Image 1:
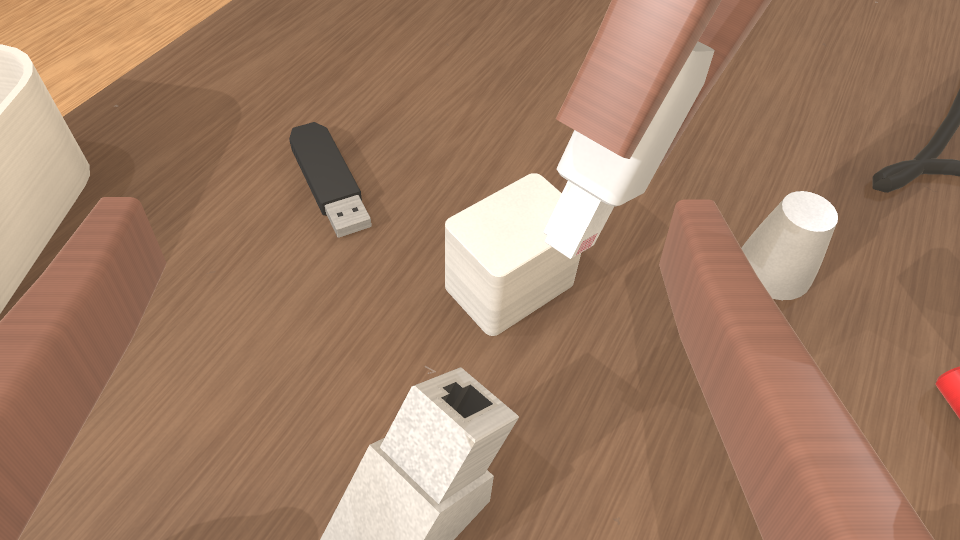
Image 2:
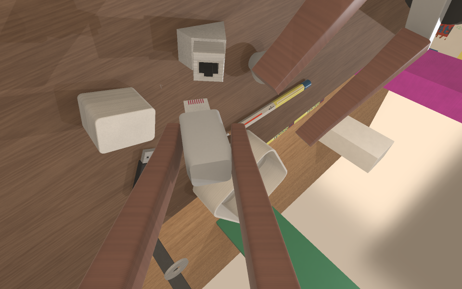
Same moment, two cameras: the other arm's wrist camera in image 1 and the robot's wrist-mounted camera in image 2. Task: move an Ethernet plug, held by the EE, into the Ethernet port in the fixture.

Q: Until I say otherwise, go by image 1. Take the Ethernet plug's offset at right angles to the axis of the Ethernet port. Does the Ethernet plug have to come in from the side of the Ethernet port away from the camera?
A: Yes
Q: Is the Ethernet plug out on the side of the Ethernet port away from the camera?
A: Yes
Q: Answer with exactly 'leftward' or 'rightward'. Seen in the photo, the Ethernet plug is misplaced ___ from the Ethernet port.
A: rightward
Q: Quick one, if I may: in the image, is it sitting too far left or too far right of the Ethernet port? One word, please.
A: right
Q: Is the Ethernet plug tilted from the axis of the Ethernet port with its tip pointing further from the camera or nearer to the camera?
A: further
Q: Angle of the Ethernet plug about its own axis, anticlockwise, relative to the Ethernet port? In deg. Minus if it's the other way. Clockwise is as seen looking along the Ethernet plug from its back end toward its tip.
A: 4
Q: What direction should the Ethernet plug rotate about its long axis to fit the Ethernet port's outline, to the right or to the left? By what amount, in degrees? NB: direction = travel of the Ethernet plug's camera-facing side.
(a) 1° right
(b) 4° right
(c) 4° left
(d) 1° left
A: c
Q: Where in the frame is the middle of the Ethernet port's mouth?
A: x=467, y=400
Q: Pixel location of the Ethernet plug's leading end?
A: x=569, y=244
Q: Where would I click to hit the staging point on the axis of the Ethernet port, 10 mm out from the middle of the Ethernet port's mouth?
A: x=487, y=366
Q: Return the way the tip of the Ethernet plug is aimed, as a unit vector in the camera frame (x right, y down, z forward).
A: [-0.35, 0.80, 0.49]
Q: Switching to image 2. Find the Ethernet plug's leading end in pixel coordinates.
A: x=195, y=104
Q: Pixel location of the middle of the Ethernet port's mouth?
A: x=208, y=68
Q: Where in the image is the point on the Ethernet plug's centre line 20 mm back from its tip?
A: x=201, y=130
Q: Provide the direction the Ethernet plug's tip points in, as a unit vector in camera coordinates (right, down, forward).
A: [-0.23, -0.69, 0.69]
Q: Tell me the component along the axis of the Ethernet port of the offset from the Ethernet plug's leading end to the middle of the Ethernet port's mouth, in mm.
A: 41
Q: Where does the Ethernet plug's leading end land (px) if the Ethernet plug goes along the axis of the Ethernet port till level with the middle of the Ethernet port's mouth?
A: x=197, y=67
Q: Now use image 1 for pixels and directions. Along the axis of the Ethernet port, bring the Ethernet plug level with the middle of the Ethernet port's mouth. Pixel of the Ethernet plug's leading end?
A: x=483, y=393
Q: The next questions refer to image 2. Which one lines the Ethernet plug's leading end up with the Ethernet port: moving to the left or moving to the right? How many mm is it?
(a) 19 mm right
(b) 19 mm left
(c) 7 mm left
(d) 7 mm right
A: d
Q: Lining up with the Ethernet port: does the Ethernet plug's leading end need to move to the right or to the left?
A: right
